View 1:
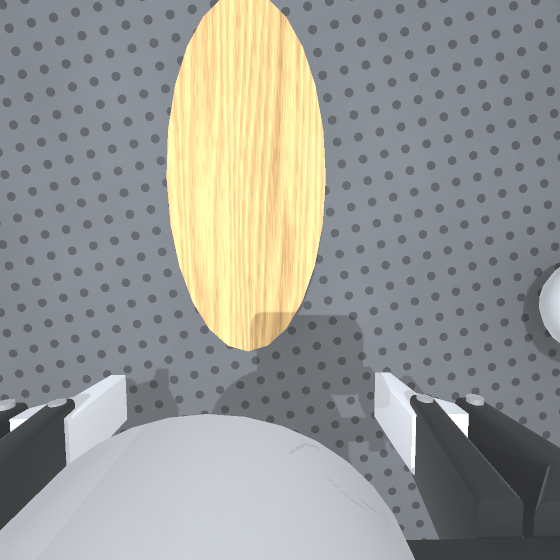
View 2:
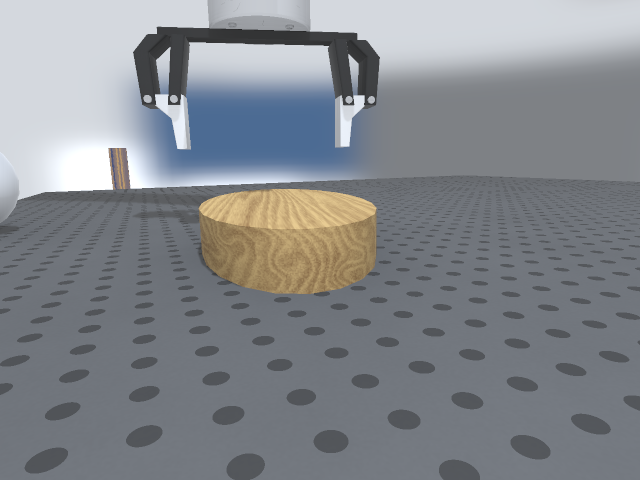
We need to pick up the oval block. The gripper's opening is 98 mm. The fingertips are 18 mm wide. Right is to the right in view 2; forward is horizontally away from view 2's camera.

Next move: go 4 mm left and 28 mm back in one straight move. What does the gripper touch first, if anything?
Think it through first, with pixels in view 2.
Path of the gripper's tip: (265, 148) to (253, 146)
Height above the table: 45 mm to 45 mm
Nothing is in the way.
Answer: Nothing
